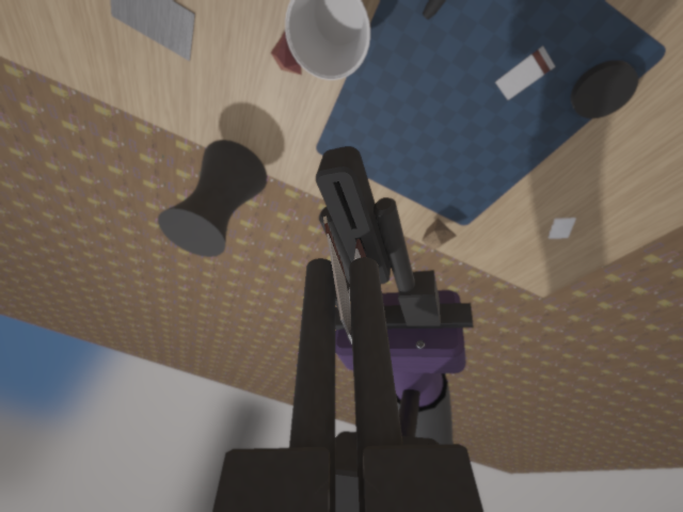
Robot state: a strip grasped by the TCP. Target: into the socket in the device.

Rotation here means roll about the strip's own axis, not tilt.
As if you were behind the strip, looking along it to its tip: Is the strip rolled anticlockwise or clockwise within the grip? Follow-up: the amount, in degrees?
13° anticlockwise
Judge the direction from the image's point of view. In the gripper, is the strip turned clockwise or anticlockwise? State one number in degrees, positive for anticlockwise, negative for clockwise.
13
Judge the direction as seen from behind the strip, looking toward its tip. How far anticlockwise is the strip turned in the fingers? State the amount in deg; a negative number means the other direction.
13
